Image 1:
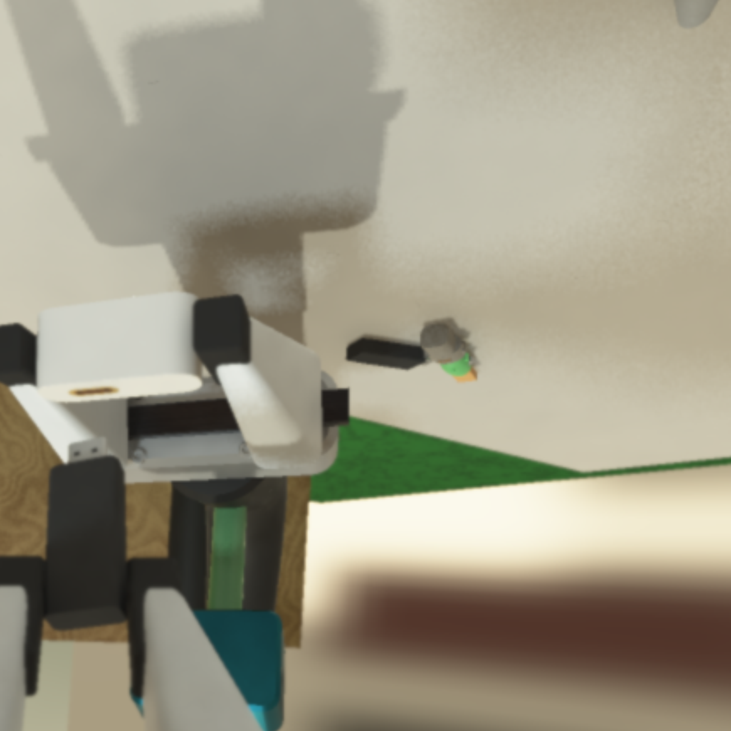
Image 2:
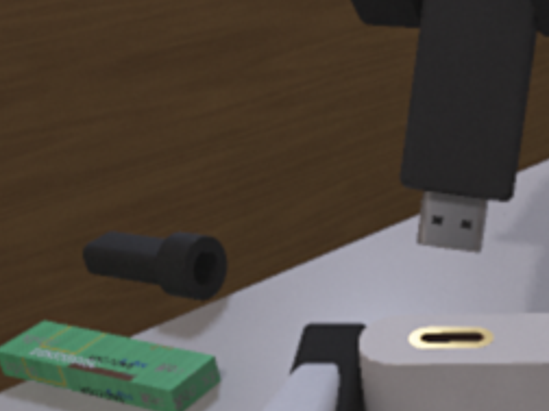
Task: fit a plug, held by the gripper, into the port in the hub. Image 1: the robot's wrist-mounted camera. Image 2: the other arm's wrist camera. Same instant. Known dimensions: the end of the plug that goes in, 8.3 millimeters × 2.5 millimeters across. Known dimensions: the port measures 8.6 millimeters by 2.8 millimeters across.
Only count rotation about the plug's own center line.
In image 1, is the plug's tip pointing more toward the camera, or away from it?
Away
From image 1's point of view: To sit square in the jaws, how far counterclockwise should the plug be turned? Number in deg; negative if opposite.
-18
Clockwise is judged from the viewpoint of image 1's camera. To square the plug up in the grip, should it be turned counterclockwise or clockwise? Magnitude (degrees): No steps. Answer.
Clockwise, 18°
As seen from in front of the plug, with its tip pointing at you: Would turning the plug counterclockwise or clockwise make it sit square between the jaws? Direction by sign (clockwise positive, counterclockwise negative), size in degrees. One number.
-18
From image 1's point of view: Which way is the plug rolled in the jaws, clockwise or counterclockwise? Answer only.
Counterclockwise
